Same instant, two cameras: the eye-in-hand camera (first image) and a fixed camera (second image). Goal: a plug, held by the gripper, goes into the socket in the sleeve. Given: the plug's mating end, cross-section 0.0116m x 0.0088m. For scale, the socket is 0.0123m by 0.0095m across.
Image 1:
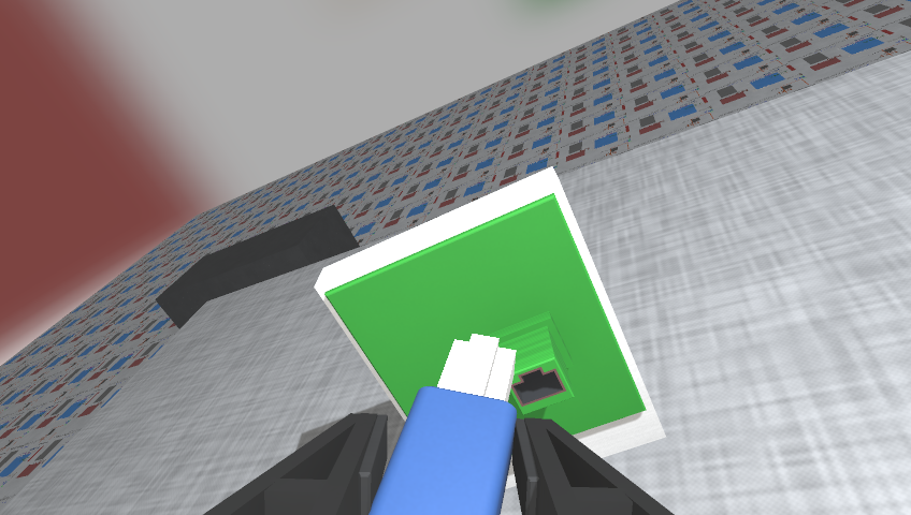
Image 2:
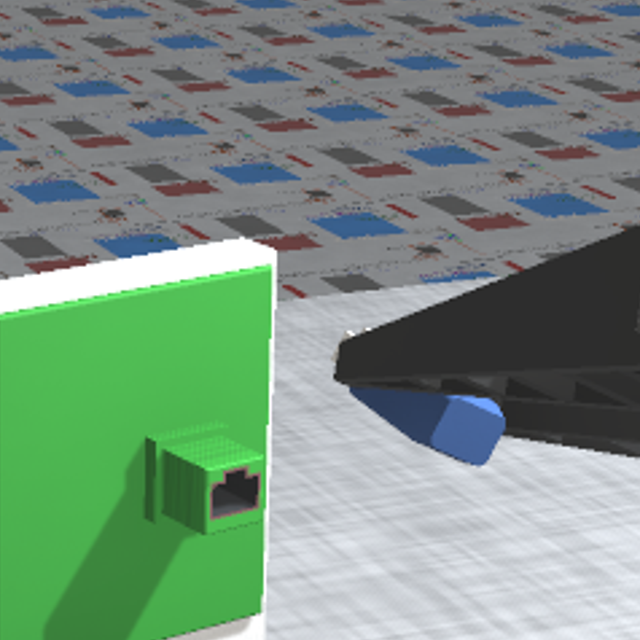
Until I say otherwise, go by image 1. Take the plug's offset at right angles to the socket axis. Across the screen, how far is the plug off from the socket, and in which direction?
11.0 mm to the left

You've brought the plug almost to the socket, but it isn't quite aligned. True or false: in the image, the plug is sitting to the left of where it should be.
True

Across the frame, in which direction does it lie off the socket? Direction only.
left

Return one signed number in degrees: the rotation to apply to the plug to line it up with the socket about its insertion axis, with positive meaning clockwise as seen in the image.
-27

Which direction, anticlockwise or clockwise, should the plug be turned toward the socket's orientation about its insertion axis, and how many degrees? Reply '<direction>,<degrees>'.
anticlockwise,27

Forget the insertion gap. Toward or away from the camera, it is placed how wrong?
Too much toward the camera

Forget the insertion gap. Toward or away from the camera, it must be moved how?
Away from the camera

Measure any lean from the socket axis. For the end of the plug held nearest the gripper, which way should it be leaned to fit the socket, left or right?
right

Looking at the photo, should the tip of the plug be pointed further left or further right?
It should be pointed further left.

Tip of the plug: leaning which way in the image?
Right

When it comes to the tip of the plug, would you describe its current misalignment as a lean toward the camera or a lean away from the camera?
Toward

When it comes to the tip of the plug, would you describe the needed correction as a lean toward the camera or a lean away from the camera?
Away
